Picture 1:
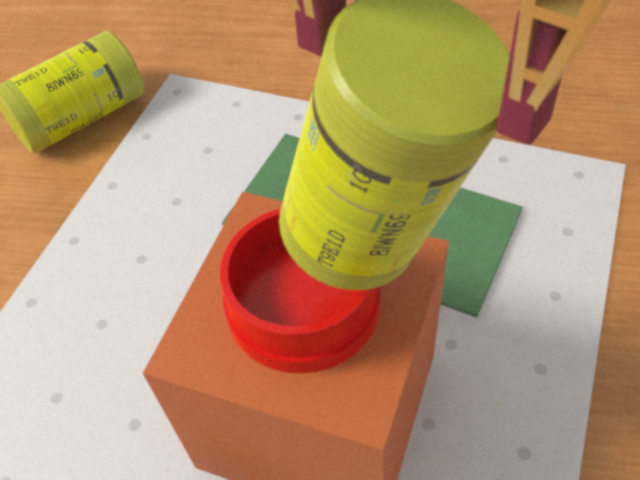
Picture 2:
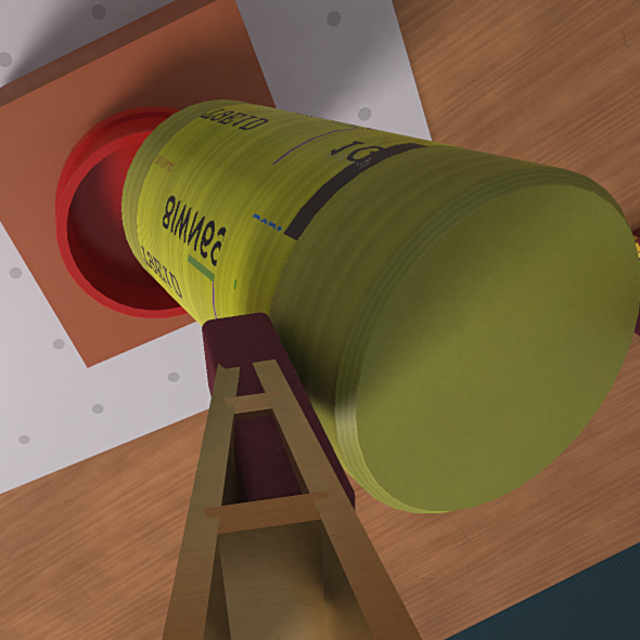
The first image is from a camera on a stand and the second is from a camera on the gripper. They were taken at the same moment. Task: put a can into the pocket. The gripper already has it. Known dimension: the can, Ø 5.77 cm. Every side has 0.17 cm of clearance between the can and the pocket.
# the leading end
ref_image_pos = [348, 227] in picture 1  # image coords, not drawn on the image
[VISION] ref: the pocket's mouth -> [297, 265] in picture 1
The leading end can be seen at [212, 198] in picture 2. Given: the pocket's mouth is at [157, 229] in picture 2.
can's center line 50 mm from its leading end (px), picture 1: [379, 160]
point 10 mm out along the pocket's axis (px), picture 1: [295, 251]
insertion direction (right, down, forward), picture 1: [0.06, 0.61, 0.79]
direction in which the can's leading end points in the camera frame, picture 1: [-0.18, 0.46, 0.87]
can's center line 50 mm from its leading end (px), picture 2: [308, 250]
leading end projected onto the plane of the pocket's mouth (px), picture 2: [202, 178]
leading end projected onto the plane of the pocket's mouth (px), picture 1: [350, 258]
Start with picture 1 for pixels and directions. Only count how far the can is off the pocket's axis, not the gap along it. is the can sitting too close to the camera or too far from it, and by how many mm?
too far from the camera, 1 mm
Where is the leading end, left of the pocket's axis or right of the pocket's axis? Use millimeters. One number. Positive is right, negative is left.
+23
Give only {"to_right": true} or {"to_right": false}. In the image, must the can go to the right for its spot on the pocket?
{"to_right": false}
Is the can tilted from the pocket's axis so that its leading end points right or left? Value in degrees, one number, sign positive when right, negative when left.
-13.1
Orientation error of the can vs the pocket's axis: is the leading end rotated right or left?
left
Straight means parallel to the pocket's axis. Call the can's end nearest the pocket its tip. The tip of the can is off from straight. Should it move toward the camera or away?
toward
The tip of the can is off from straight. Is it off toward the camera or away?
away
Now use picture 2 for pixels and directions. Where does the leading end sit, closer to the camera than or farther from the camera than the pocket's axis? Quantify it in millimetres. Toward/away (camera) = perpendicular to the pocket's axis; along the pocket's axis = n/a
closer, 12 mm
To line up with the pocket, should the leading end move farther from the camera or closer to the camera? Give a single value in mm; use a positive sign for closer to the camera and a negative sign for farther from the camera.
-12
